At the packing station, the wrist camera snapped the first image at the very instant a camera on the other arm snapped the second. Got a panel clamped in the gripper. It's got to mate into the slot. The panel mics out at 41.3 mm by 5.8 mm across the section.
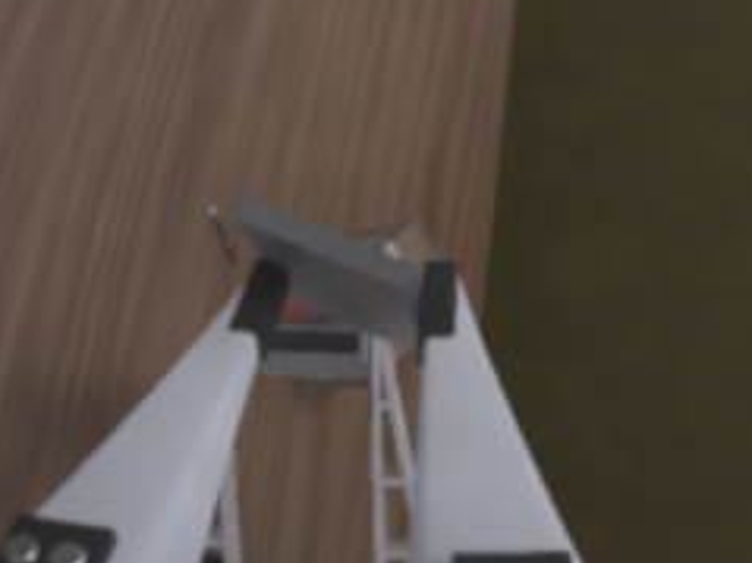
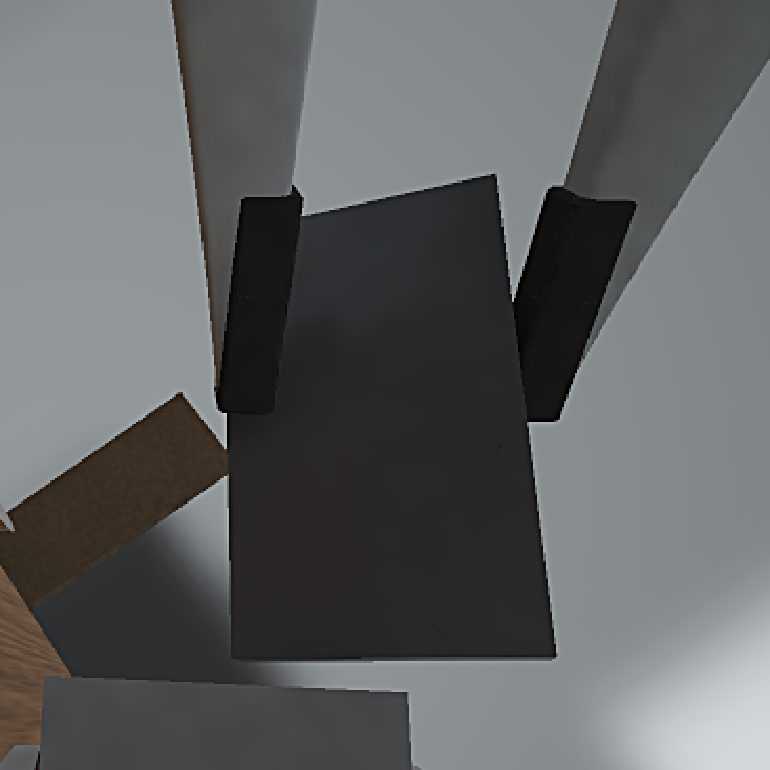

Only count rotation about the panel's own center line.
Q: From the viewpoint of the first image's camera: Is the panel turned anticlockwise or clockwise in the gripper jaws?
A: Clockwise
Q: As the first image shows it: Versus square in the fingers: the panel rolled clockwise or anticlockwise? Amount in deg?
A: Clockwise, 22°
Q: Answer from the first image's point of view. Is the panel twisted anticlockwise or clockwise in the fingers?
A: Clockwise
